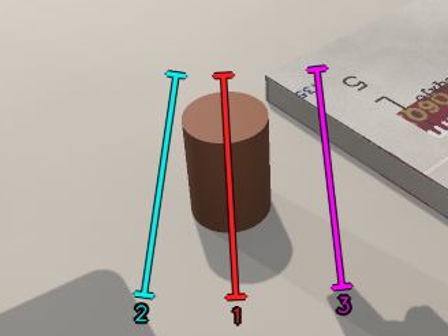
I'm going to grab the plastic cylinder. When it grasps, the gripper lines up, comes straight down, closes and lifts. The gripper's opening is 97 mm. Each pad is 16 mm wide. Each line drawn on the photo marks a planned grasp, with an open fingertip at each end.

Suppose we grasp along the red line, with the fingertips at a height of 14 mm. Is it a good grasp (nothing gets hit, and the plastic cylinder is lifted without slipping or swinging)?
Yes.
